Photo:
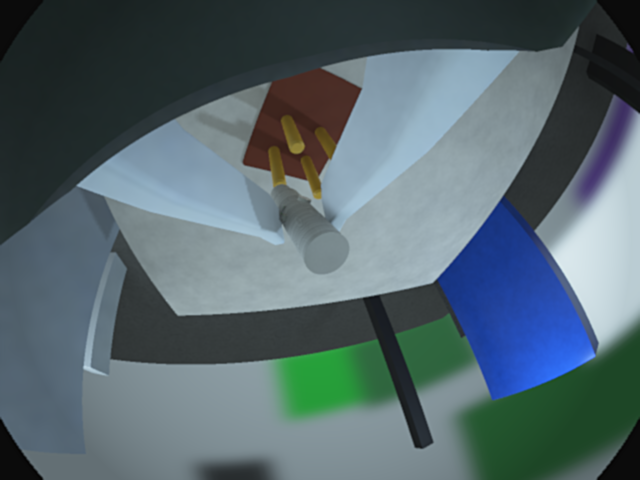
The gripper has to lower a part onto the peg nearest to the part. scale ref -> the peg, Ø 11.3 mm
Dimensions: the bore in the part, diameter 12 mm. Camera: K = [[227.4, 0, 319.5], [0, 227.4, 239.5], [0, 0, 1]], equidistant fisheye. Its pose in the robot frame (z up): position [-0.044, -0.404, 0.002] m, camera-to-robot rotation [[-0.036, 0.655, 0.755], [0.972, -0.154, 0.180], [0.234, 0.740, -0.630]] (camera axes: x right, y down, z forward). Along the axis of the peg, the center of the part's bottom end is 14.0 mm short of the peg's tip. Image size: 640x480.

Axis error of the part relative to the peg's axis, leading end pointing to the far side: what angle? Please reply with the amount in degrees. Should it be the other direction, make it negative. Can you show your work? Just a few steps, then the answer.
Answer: Leading end at (281, 194)
50 mm back along its center line: (300, 218)
If it were straight, that would be at (291, 244)
The difference has a component of 19.4 px to the near side
At about 1.17 px/mm, that's 19.4 / 1.17 = 16.6 mm
Its tail end leans asin(16.6 / 50) = 19° that way, so its leading end points to the far side
So: 19

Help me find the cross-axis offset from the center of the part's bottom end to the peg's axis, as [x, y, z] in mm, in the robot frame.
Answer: [1.4, 0.3, 0.0]

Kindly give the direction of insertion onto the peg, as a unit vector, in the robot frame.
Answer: [0.00, 0.00, -1.00]

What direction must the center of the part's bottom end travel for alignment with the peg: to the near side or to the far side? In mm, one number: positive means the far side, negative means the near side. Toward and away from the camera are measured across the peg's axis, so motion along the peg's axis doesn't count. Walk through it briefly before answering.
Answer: Leading end at (281, 194), peg at (280, 185)
Gap along the axis ≈ 14.0 mm
Pushed straight on, it lands at (279, 184)
Its miss has a component of 1.4 px to the near side
Scale that way ≈ 1.01 px/mm
Offset = 1.4 / 1.01 = 1.4 mm
So: 1.4

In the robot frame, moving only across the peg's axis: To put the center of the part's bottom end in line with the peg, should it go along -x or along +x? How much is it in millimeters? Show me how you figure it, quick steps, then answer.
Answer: Move right ≈ 0.2 mm, along [-0.07, 1.00, 0.00]
Move to the far side ≈ 1.4 mm, along [1.00, 0.07, 0.00]
x: 0.2 × -0.07 + 1.4 × 1.0 = 1.4 mm
So: 1.4 mm +x

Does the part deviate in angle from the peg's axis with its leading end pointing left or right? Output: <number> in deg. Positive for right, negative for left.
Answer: -9

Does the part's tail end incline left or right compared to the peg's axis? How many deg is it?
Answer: 9° right
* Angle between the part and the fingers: 44°
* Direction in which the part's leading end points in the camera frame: [-0.36, -0.44, 0.82]
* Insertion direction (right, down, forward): [-0.23, -0.74, 0.63]
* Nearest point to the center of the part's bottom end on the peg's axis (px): (281, 196)
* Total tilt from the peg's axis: 22°
